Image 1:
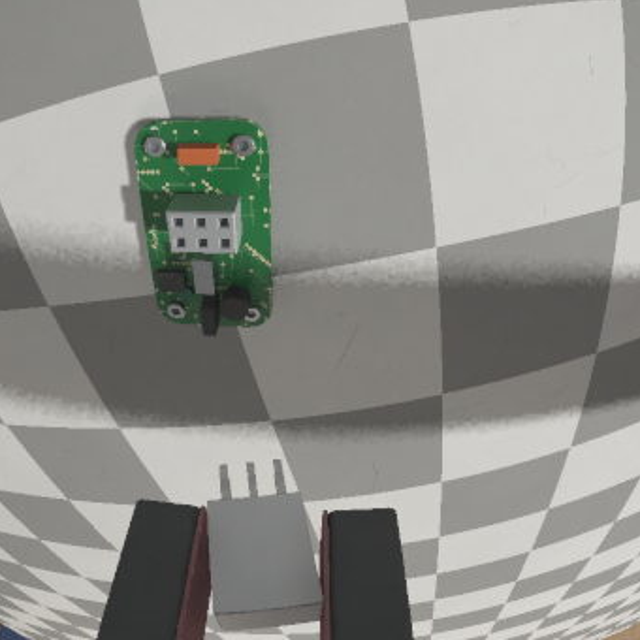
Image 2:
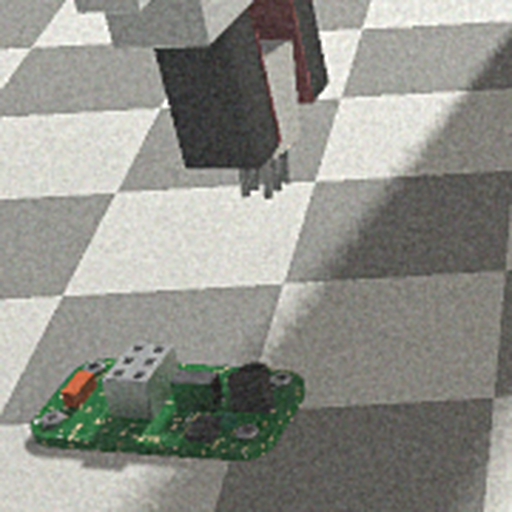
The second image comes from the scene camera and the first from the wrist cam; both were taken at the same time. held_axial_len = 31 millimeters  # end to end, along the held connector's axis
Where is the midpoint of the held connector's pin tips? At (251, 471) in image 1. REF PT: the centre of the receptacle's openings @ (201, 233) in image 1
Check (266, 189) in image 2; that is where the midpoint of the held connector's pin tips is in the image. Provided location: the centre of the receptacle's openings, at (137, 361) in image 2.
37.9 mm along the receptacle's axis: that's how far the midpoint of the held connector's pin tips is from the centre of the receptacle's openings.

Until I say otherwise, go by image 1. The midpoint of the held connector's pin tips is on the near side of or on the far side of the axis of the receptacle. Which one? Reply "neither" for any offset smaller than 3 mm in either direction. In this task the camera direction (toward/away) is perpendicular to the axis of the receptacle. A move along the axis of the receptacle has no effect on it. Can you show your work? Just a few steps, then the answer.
Image 1: tip at (251, 471), receptacle at (201, 233)
Image 2: tip at (266, 189), receptacle at (137, 361)
Let g be the gap along the axis, d the offset away from image 1's camera, and s the offset to the right in image 1
s ≈ 19.8 mm
In image 1 it looks 40.1 mm out along the axis: 0.51 g + 0.85 d - 0.16 s = 40.1
In image 2 it looks 29.4 mm out along the axis: 0.86 g - 0.36 d + 0.36 s = 29.4
Solving: g = 37.7 mm, d = 28.3 mm
Final answer: far side
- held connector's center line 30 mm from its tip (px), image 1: (269, 614)
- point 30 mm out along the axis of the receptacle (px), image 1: (168, 317)
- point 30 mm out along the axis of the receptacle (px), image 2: (109, 244)
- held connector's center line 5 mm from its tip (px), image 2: (264, 167)
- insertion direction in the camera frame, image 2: [0.05, 0.86, 0.51]
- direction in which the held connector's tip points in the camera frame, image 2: [0.01, 0.93, 0.36]
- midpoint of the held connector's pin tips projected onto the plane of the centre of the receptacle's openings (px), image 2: (294, 337)
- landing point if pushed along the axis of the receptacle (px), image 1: (264, 346)
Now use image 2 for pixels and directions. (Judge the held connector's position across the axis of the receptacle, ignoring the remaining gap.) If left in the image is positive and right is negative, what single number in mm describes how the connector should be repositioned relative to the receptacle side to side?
+34.3 mm
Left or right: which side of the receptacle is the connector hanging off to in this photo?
right
